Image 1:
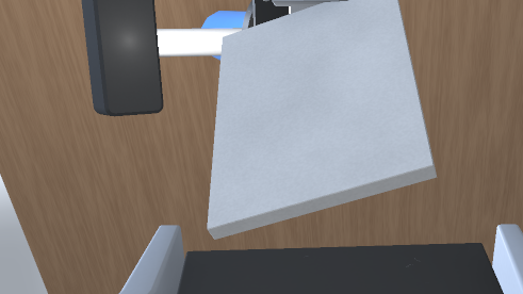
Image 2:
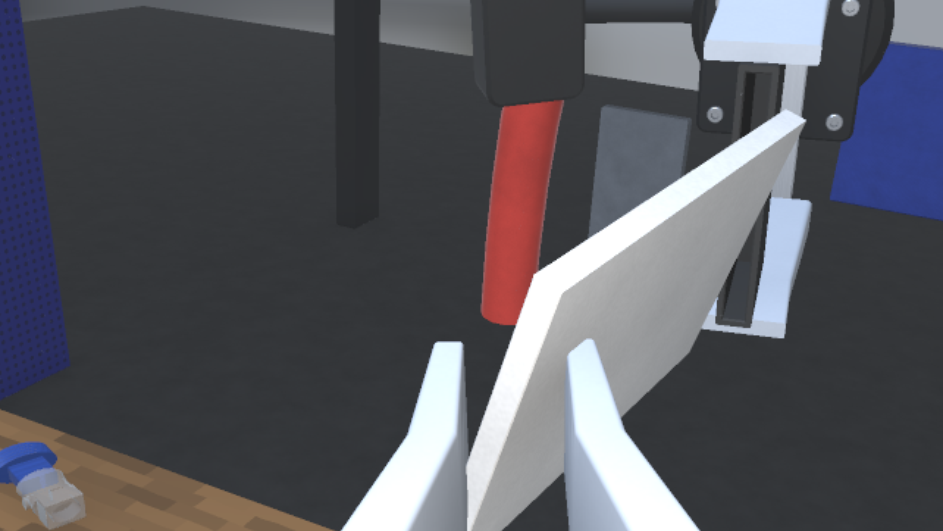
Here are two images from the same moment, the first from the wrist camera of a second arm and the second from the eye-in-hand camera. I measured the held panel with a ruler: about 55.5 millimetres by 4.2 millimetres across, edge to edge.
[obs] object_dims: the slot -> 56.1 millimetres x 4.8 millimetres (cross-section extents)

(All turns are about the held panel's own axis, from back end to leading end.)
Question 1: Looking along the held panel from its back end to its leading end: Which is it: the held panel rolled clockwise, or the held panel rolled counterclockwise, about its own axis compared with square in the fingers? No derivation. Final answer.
clockwise
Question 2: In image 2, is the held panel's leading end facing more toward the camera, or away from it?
away
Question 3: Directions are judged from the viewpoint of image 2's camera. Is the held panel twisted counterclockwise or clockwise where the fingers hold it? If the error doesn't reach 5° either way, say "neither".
clockwise
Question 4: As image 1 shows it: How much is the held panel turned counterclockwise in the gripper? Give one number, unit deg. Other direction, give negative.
+20
